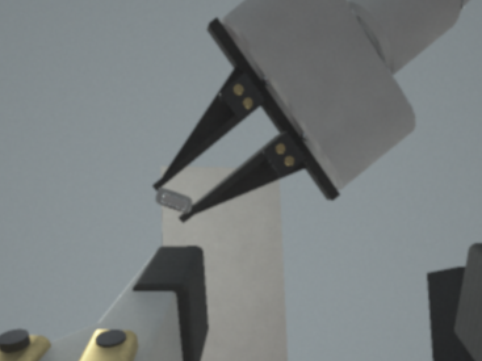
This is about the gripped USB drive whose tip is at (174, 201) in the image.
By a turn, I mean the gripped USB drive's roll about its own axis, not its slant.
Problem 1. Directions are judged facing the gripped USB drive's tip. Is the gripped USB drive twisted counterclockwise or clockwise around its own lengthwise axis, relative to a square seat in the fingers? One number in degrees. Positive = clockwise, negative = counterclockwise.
-31.9

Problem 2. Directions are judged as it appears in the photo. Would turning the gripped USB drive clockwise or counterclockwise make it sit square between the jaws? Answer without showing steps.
clockwise

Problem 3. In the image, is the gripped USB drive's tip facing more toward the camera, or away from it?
toward

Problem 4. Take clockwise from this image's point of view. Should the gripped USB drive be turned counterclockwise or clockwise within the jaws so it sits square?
clockwise

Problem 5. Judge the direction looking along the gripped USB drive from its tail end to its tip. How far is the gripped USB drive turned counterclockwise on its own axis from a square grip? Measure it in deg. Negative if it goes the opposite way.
-31.9
